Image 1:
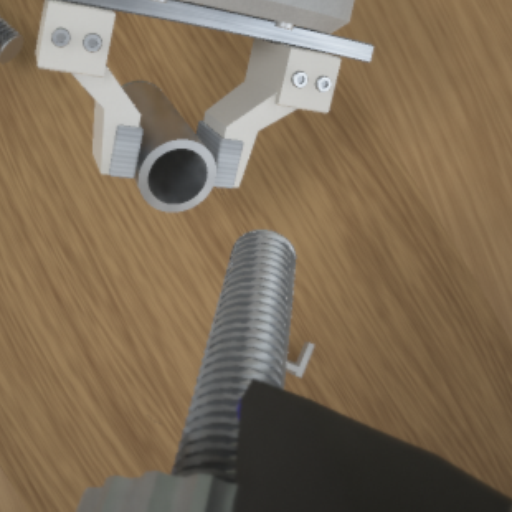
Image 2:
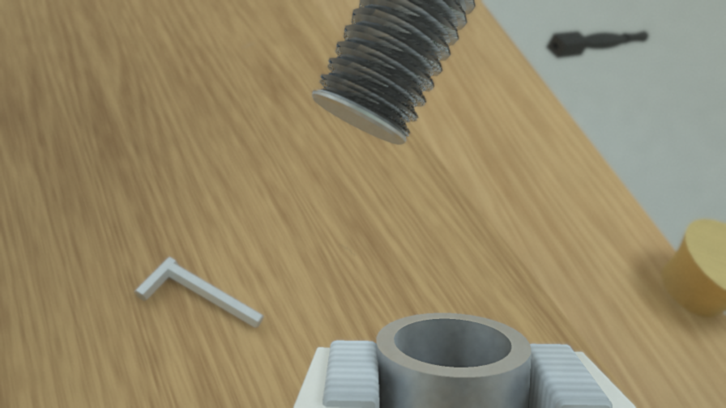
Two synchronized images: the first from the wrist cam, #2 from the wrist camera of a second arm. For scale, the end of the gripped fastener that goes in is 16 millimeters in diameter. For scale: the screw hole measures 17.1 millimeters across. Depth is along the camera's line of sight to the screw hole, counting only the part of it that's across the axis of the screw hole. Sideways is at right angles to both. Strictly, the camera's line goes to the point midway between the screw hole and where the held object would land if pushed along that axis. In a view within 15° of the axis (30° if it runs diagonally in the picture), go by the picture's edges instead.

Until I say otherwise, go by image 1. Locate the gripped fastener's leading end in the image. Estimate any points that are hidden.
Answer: [263, 255]
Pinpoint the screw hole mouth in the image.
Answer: [178, 177]
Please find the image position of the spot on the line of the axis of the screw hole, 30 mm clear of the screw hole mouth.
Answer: [213, 233]
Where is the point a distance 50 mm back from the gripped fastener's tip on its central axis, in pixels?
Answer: [234, 418]
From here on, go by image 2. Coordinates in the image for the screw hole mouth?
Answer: [451, 340]
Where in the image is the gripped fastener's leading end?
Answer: [357, 122]
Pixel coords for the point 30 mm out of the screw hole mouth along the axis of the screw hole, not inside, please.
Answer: [455, 135]
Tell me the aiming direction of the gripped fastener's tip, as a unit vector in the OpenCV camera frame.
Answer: [-0.45, 0.89, 0.02]
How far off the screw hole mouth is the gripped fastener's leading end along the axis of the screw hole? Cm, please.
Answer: 3.2 cm
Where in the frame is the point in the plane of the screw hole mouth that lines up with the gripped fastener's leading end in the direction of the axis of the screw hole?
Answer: [359, 329]
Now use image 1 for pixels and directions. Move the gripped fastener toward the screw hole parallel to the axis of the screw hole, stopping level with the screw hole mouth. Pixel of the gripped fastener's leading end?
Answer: [219, 194]
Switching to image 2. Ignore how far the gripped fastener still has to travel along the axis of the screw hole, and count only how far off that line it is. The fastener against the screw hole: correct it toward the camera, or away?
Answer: toward the camera
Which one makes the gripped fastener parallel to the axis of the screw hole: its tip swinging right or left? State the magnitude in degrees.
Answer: Right, 27°
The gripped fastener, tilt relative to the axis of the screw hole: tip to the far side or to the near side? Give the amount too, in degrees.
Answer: Near side, 10°
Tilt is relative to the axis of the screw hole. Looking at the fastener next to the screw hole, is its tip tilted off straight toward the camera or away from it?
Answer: Its tip is tilted off toward the camera.
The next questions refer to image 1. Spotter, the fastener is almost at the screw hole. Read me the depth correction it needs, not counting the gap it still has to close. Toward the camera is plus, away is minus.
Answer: +12 mm
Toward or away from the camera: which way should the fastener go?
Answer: Toward the camera
